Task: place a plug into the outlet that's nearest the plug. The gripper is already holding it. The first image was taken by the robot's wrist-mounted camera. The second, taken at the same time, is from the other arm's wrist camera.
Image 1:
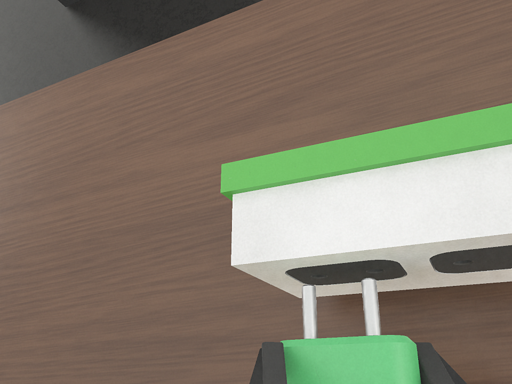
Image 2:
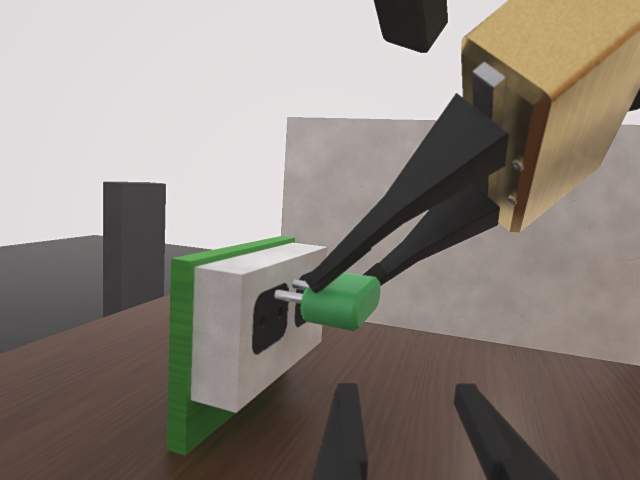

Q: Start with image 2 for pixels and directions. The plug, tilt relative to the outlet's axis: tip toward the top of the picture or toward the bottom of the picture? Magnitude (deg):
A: 0°

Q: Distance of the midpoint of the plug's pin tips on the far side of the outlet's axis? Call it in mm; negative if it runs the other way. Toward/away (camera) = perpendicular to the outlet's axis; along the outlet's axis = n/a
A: -3.6

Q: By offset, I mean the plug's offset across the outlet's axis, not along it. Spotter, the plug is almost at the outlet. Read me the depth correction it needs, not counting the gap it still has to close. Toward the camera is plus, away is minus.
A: -3.6 mm

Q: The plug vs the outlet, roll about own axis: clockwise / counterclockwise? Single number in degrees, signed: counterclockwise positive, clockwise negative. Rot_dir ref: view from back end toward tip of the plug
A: +4

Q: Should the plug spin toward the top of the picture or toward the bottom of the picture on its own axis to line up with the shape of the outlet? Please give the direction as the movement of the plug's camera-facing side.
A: Up

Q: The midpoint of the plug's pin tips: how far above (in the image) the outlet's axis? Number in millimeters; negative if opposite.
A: +14.4

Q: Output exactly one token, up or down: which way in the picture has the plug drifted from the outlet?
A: up

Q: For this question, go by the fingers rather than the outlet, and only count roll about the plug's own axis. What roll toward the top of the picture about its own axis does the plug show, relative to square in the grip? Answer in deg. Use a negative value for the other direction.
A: -29

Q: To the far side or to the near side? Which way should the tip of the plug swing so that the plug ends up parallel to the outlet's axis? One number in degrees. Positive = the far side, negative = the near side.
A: 0
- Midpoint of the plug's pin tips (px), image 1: (337, 282)
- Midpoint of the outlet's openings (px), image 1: (346, 274)
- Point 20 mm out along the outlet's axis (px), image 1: (350, 336)
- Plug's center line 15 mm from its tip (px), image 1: (341, 334)
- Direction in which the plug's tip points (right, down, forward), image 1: [0.00, -0.92, 0.38]
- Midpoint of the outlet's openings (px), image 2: (271, 317)
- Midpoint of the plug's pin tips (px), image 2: (285, 288)
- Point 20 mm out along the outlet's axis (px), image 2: (309, 324)
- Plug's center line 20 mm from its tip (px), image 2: (324, 295)
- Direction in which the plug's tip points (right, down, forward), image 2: [-0.93, -0.11, 0.36]
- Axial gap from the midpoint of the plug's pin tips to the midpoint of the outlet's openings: 5.7 mm
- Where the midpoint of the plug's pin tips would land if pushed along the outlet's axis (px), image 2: (274, 287)
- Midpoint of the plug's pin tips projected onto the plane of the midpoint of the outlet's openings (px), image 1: (336, 263)
